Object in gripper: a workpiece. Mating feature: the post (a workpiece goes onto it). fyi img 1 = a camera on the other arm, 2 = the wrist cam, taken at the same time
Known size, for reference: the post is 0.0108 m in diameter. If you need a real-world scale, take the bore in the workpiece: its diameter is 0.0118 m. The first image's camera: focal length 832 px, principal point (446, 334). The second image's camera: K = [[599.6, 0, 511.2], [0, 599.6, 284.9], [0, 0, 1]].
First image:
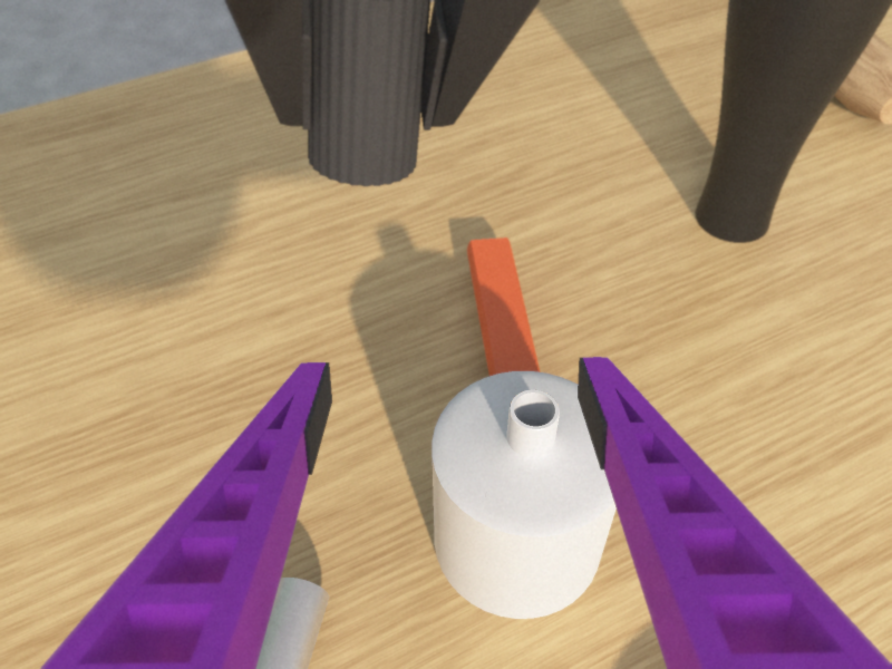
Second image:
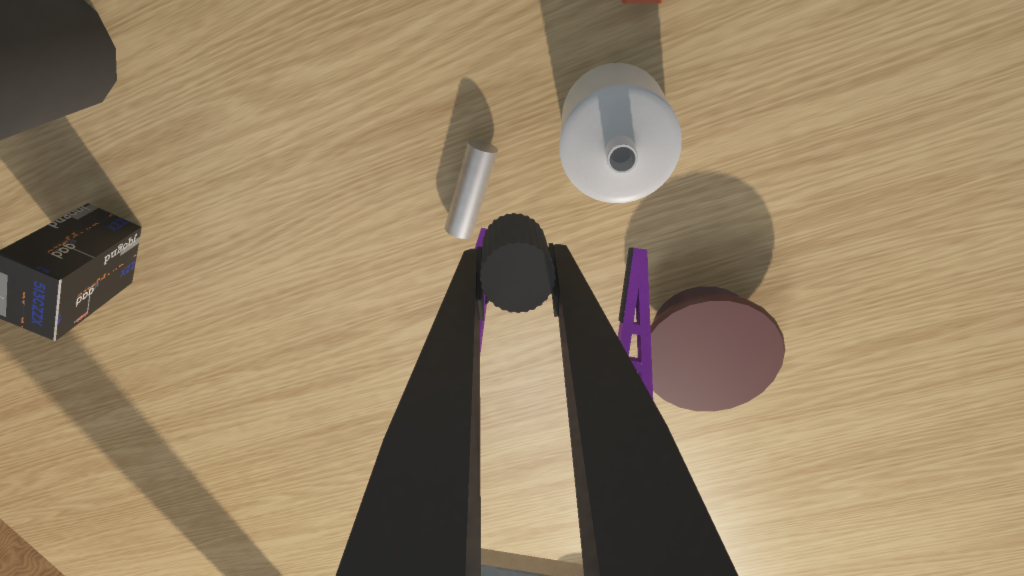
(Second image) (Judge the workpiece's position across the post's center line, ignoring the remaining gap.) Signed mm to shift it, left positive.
-31 mm

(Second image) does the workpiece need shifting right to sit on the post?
yes

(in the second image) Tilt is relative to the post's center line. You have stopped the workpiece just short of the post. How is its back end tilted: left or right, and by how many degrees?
Right, 7.4°

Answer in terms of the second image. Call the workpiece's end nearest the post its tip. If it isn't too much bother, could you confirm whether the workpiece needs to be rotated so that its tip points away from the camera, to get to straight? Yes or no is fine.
No
